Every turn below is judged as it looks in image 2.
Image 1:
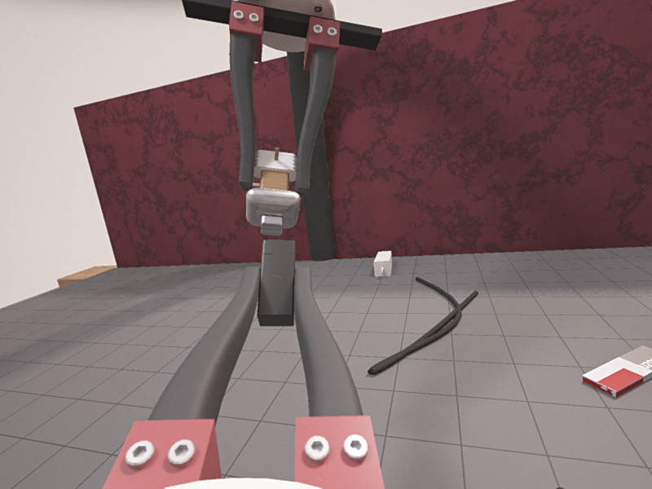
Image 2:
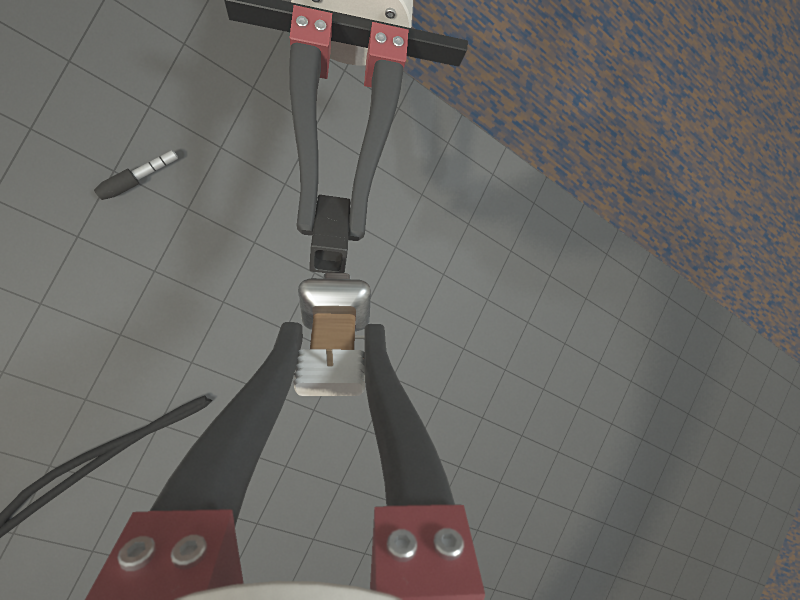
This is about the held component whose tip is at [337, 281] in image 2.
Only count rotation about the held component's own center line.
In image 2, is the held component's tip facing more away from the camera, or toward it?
Away
